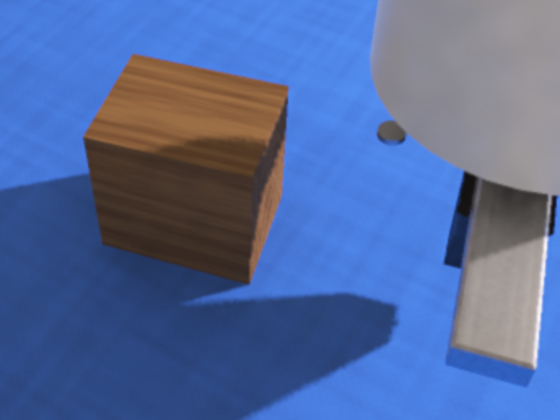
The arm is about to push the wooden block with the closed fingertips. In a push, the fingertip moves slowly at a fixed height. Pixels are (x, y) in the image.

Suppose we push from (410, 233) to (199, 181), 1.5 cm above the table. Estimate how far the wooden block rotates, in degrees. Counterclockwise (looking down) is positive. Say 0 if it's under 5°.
0
